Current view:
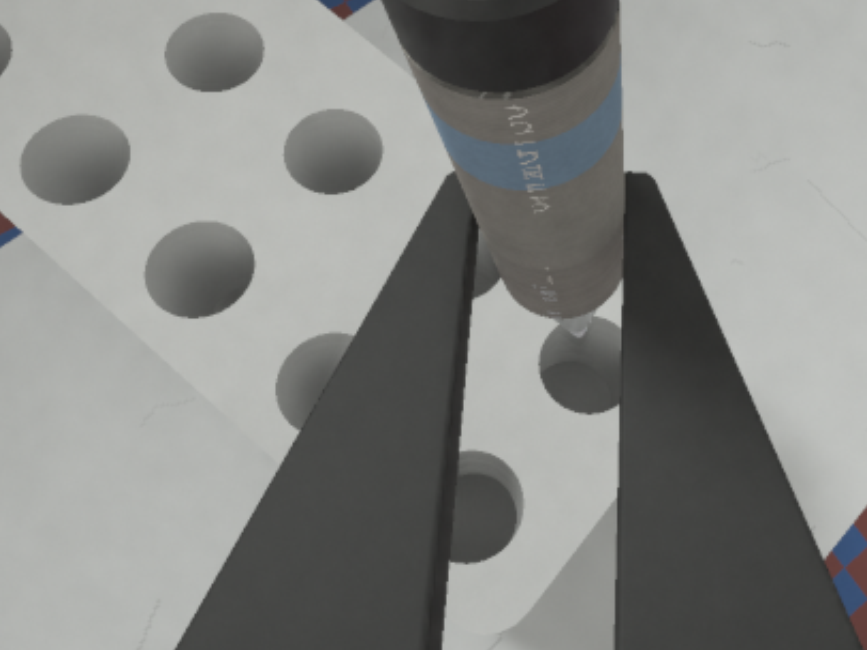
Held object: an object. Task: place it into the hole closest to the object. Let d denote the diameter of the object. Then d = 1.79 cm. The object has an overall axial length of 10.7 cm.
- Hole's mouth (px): [588, 363]
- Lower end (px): [579, 332]
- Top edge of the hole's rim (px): [589, 315]
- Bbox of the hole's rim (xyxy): [538, 315, 638, 414]
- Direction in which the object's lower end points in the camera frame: [0.01, 0.38, 0.92]
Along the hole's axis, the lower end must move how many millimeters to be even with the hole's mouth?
Unclear from nearly end-on: roughly 15 to 35 mm. A side view would settle it.
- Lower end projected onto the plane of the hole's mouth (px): [567, 362]
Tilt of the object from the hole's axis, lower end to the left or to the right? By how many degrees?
Right, 9 deg
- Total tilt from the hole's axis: 9 deg
